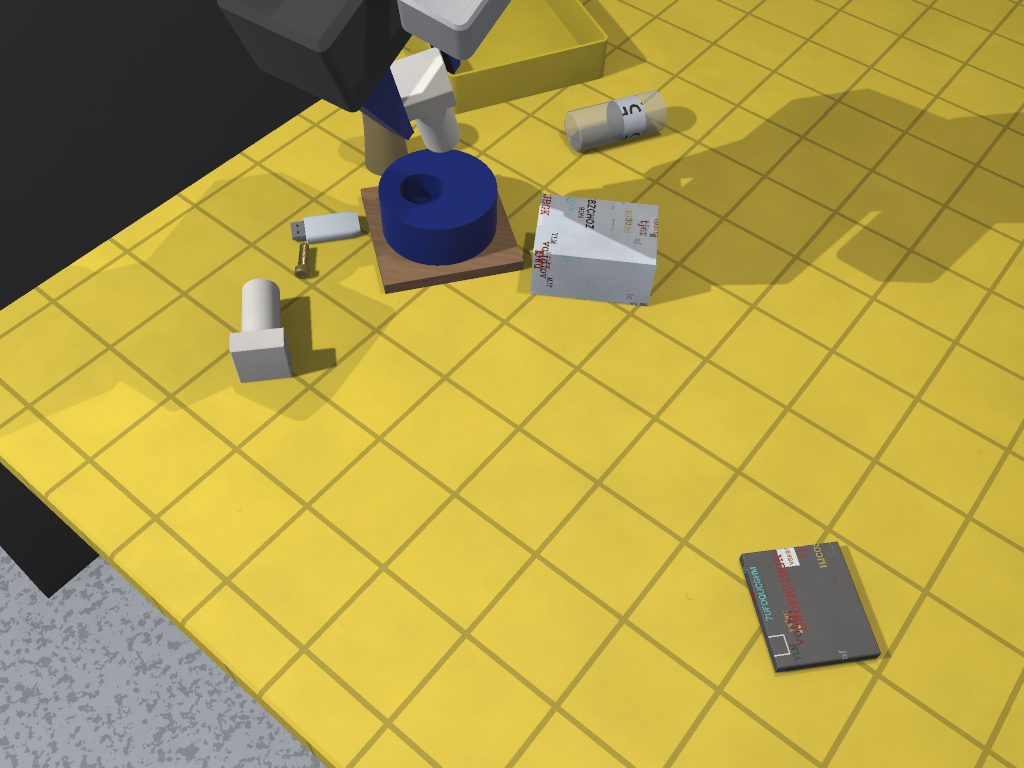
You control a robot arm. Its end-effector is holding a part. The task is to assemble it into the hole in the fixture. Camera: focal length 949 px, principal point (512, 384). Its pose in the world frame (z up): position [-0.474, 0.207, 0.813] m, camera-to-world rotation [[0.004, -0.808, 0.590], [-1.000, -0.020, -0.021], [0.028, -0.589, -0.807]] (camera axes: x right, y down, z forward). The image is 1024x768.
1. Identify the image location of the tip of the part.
(441, 135)
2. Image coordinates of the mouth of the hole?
(421, 188)
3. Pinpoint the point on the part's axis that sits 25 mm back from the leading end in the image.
(432, 111)
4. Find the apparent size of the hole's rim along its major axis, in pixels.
44
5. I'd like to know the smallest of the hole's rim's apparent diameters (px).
30
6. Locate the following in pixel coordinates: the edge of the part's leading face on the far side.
(439, 119)
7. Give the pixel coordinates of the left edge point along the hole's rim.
(399, 189)
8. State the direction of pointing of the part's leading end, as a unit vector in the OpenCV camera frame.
[0.15, 0.30, 0.94]
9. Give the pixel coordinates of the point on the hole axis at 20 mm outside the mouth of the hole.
(420, 163)
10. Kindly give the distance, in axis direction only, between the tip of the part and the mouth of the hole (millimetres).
48.5
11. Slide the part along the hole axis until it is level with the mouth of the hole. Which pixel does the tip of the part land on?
(444, 197)
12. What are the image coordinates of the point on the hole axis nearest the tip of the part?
(417, 126)
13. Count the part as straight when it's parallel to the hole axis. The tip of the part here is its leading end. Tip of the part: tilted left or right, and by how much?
Right by 12°
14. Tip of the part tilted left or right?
Right
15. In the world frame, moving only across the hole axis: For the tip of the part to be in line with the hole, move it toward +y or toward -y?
+y
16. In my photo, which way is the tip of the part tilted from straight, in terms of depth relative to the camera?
Away from the camera
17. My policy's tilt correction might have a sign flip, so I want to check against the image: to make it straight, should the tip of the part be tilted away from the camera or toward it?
The tip should be tilted toward the camera.
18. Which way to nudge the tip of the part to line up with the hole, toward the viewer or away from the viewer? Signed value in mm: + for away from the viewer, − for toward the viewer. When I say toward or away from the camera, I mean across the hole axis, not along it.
+9.4
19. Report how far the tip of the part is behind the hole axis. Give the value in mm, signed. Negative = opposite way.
-9.4
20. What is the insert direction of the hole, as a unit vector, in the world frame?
[0.00, 0.00, -1.00]
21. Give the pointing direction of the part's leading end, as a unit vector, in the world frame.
[0.31, -0.17, -0.93]
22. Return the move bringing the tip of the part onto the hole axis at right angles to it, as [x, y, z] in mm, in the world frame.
[8.1, 14.7, 0.0]
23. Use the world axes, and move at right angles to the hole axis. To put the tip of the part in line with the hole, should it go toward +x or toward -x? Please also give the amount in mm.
8.1 mm +x
